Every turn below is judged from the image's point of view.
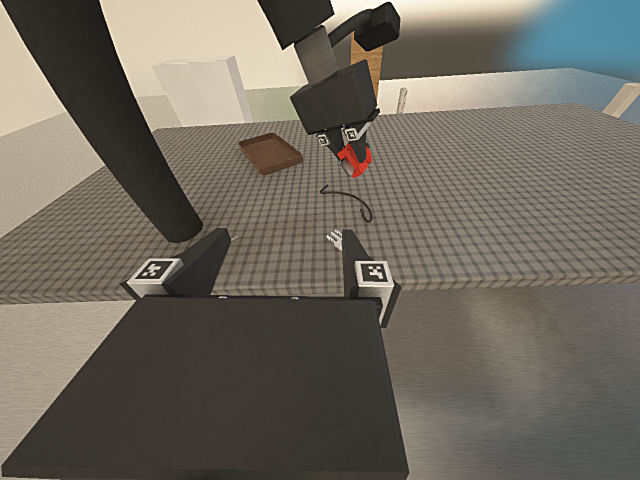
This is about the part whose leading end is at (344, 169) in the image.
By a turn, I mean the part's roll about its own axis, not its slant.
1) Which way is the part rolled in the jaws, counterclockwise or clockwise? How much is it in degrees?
Counterclockwise, 19°
